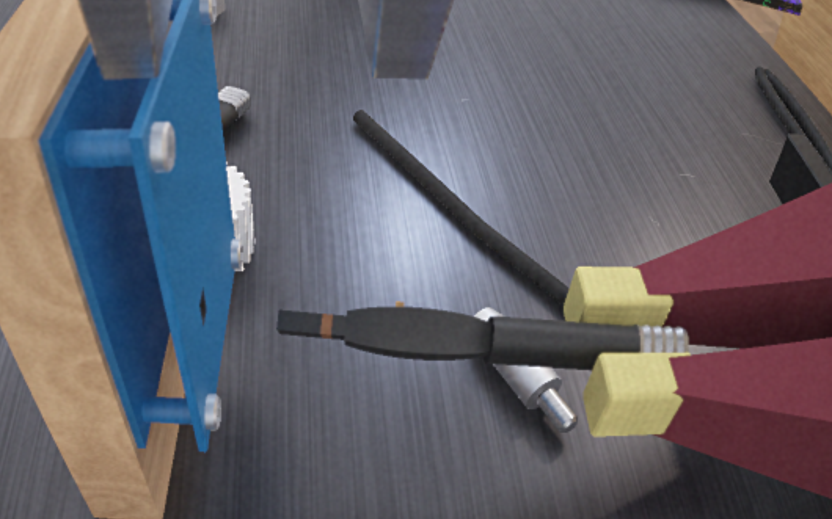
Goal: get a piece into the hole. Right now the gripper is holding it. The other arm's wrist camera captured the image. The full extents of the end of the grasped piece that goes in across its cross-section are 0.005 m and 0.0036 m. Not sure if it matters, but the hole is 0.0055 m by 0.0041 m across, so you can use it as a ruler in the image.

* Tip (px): (279, 322)
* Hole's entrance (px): (203, 307)
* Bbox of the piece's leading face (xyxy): [276, 309, 281, 334]
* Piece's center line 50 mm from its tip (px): (555, 344)
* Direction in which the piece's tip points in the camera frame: [-0.98, -0.08, 0.16]
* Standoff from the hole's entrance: 13 mm
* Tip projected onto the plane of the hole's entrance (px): (205, 320)
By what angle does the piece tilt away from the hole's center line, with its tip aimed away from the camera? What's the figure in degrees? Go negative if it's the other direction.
2.7
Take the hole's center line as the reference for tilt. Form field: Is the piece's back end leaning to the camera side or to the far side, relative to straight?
The back end leans 2.7° to the camera side.
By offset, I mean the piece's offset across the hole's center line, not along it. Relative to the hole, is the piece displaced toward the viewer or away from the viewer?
Away from the viewer
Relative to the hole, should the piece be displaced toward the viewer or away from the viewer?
Toward the viewer
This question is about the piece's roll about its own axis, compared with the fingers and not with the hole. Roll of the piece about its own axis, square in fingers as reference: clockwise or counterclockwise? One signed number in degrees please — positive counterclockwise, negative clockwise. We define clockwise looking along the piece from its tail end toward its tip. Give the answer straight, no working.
31.2
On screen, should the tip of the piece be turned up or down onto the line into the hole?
down
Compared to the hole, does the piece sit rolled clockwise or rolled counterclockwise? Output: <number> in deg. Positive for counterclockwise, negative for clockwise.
31.2
